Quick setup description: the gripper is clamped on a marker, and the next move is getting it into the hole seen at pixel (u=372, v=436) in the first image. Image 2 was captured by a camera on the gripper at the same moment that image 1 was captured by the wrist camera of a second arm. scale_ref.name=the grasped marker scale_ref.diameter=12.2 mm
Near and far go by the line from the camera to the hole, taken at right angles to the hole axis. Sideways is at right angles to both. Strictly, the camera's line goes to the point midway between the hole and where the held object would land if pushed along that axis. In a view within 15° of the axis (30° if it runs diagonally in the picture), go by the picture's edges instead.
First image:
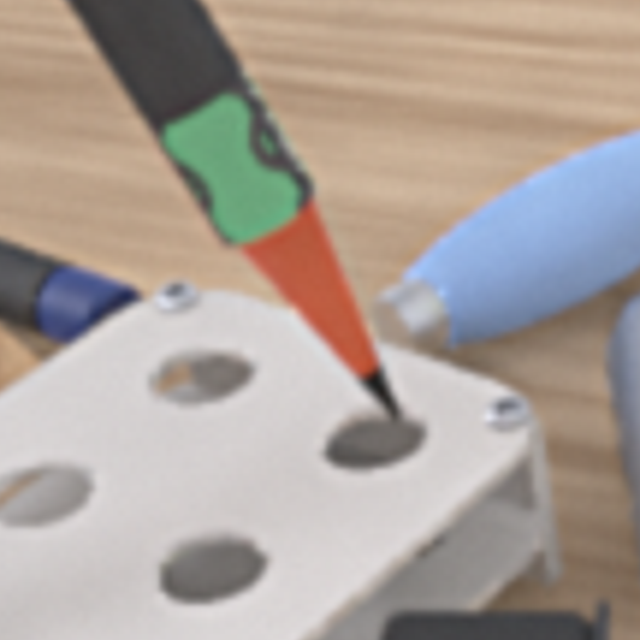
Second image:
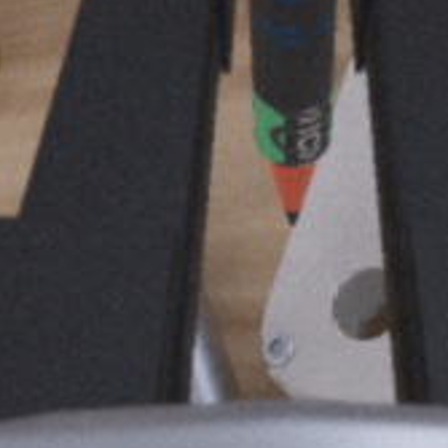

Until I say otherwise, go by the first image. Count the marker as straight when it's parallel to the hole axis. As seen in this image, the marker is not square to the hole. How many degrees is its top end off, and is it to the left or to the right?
20 degrees, to the left
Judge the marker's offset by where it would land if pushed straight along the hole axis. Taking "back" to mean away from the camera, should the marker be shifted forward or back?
back
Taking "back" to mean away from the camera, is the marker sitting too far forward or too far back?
too far forward
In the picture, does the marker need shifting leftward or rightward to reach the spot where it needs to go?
It needs shifting leftward.
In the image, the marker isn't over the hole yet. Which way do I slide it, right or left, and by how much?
Left, 3.3 mm
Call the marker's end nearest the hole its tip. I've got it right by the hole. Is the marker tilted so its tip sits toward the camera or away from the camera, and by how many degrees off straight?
Tip toward the camera, 10°
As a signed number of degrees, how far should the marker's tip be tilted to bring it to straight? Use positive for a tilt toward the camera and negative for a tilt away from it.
-10°
